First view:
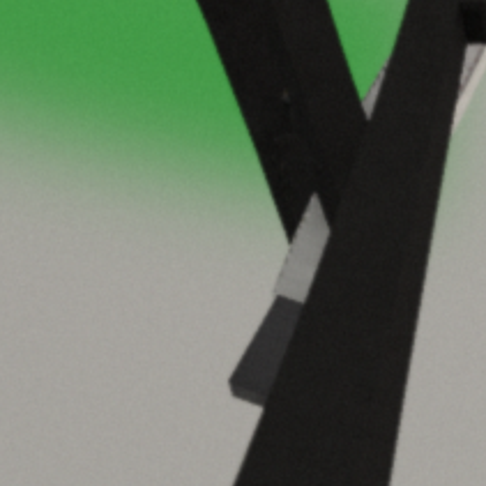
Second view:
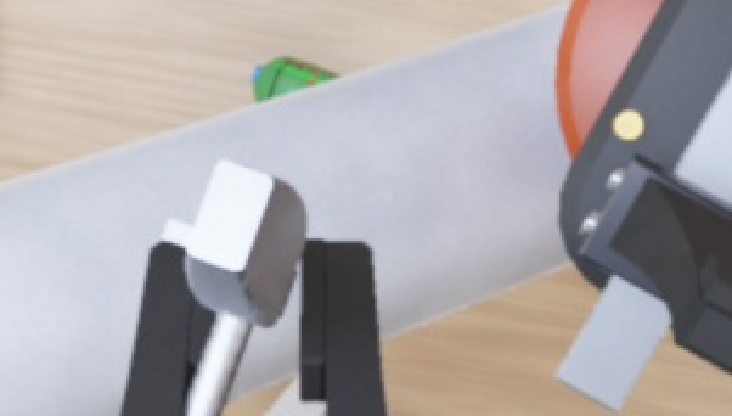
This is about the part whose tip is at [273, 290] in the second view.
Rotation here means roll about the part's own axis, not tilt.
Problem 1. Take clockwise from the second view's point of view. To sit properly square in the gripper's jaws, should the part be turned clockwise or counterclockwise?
counterclockwise

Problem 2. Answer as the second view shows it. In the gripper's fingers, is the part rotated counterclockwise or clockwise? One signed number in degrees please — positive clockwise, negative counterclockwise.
19

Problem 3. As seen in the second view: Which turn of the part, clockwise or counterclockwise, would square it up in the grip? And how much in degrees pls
counterclockwise, 19°

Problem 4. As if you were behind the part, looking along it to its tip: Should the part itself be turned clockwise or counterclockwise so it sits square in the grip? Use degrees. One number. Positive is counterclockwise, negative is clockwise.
19
